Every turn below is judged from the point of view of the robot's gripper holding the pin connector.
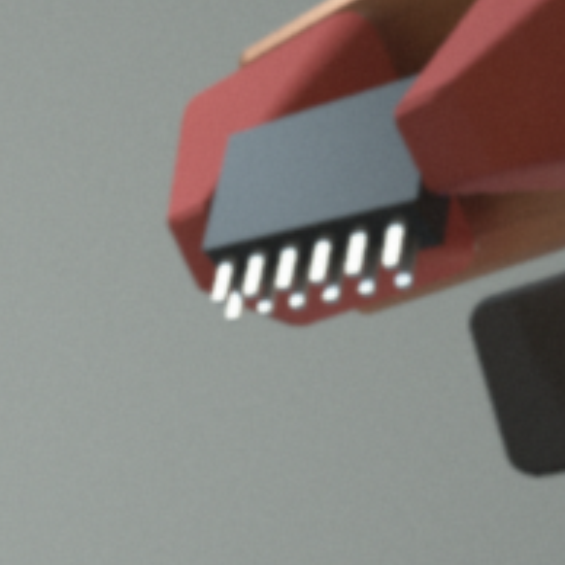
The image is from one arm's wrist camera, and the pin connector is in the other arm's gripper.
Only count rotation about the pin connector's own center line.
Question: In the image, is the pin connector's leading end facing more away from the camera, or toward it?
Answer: Toward

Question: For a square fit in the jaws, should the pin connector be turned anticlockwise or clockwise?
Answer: Clockwise
